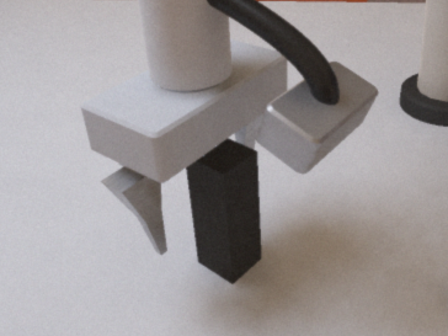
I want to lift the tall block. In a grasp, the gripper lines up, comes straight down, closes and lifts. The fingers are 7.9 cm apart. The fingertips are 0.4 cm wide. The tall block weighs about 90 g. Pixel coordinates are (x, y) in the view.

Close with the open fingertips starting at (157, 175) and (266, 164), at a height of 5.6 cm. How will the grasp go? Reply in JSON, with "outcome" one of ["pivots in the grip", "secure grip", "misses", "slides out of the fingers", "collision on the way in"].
{"outcome": "misses"}
